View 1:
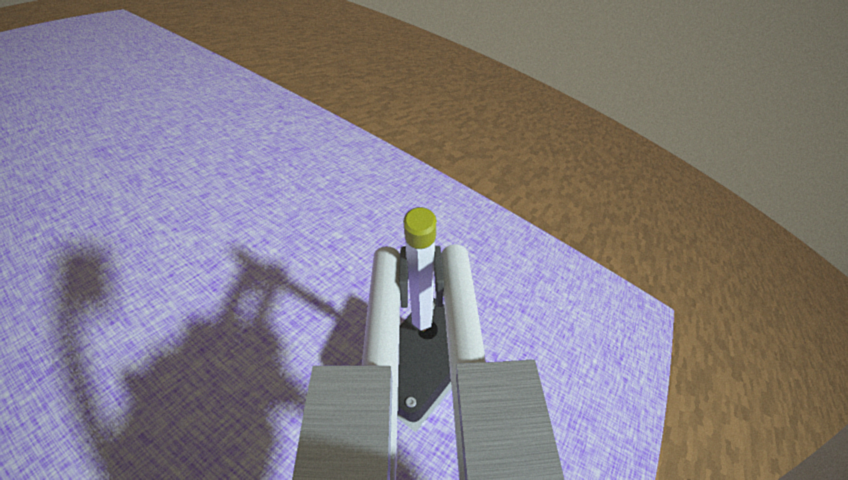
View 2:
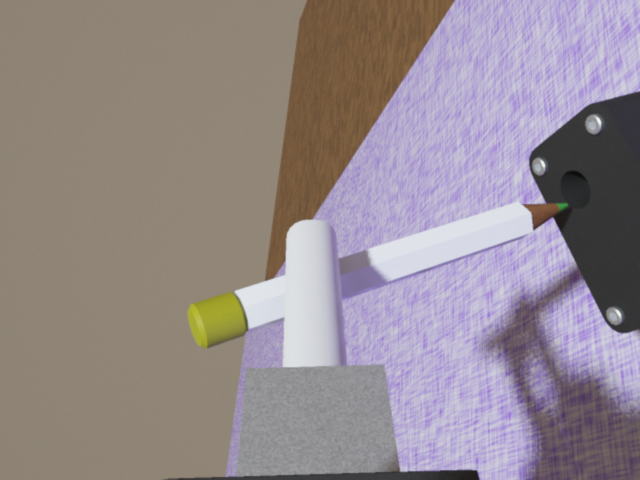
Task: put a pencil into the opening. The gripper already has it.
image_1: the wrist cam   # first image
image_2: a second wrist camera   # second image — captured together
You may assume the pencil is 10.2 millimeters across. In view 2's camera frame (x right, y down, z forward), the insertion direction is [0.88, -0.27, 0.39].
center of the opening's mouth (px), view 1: [427, 329]
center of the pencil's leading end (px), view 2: [566, 205]
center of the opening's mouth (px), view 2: [575, 189]
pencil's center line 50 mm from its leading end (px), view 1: [421, 293]
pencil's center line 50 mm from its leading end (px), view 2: [414, 255]
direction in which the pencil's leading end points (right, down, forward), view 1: [0.00, 0.51, 0.86]
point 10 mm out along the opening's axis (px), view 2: [547, 198]
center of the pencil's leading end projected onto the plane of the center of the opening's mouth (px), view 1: [422, 333]
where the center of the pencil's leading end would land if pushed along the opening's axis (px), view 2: [578, 201]
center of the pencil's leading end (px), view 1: [422, 330]
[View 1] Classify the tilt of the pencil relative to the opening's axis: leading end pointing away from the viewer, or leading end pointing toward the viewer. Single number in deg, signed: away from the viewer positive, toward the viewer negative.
0
